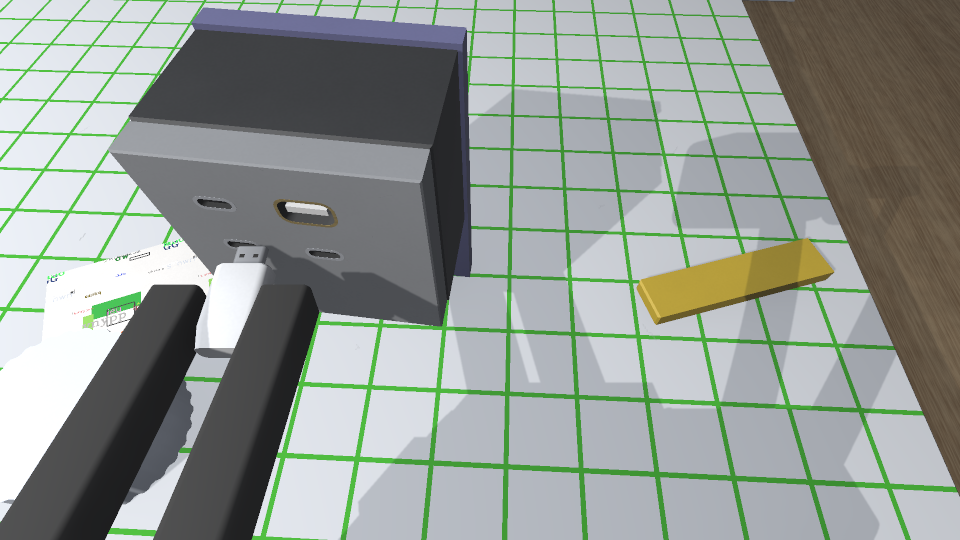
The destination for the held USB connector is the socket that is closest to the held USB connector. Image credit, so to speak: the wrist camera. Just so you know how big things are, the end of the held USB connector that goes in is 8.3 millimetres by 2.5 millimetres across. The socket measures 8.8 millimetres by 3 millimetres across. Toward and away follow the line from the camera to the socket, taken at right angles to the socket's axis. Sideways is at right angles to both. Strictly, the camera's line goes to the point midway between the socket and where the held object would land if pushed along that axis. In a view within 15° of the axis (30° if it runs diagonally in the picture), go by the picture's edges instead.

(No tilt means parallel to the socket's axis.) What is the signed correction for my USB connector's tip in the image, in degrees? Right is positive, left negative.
6°

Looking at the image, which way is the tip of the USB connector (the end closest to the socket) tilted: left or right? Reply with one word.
left

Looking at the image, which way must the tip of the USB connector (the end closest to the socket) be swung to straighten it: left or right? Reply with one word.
right

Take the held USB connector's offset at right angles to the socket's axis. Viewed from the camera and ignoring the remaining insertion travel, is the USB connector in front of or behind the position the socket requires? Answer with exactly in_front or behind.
in_front

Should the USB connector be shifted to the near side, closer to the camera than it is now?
No

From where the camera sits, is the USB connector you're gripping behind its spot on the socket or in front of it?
In front

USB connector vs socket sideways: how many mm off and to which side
2.8 mm, right

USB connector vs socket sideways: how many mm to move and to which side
2.8 mm, left

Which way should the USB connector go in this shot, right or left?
It should go left.
